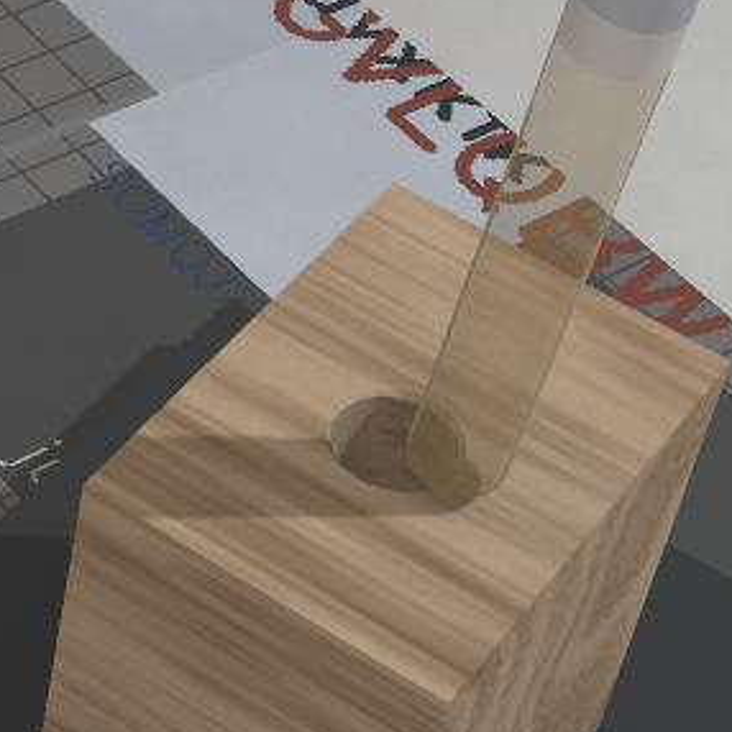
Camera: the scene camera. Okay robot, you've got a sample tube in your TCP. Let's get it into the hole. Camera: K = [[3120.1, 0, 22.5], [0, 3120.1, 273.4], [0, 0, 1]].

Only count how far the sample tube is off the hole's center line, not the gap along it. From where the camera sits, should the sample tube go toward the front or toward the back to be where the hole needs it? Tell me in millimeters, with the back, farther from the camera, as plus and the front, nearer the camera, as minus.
+2.6 mm
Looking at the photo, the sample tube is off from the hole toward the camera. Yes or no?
Yes
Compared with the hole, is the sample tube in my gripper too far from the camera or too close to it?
It's too close to the camera.
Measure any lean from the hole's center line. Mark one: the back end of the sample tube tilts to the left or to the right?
right
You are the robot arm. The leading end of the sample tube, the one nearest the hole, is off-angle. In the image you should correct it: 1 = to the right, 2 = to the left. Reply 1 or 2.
1
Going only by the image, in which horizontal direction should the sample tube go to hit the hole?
Leftward
